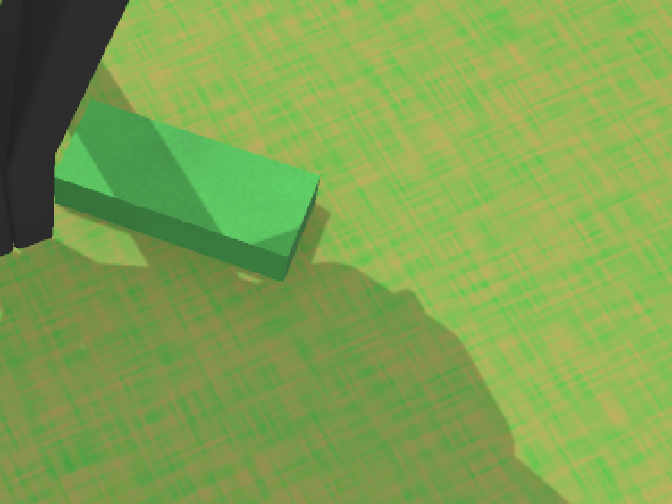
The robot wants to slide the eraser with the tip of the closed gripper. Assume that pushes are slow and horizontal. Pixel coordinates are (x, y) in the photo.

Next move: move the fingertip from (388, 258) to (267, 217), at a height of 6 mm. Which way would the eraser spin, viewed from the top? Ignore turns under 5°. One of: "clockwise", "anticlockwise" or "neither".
neither
